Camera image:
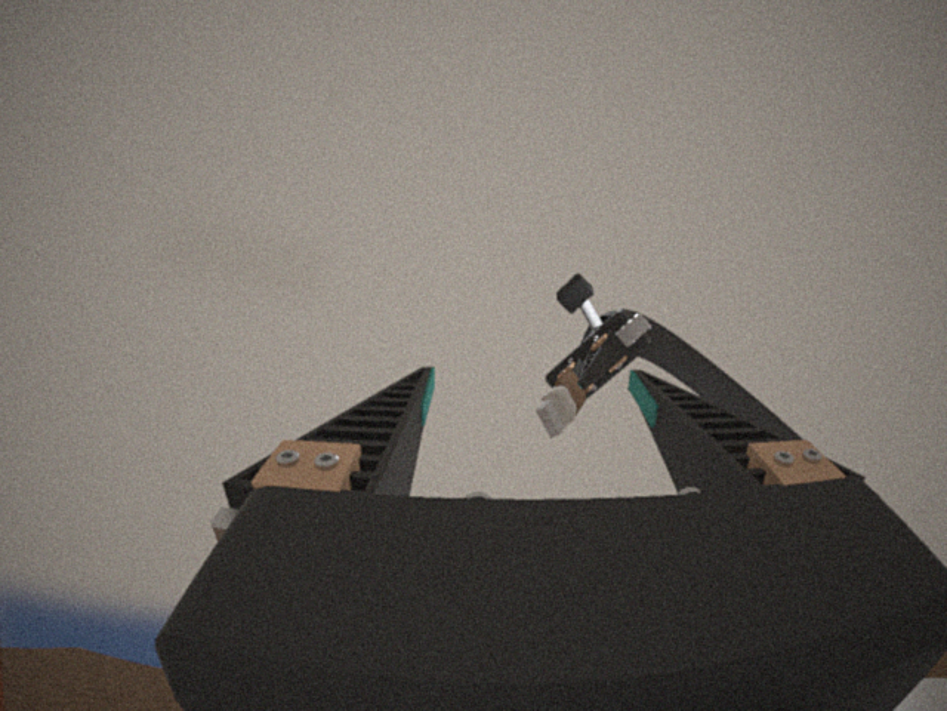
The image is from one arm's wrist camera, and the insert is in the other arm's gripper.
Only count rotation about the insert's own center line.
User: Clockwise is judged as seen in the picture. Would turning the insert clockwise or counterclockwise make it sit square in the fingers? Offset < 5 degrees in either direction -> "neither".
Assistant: Counterclockwise
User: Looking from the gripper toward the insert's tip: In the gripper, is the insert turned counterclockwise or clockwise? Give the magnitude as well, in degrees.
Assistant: 14.2 degrees counterclockwise
